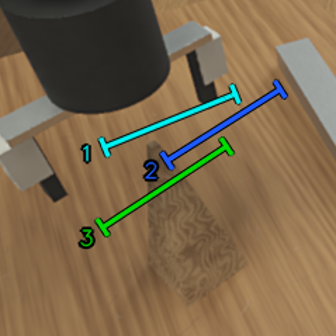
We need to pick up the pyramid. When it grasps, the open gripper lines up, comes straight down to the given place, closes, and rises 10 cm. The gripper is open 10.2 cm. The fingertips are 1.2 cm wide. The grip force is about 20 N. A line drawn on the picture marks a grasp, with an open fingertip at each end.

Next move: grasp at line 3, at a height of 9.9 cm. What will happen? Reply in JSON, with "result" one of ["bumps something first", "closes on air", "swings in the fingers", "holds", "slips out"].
{"result": "holds"}
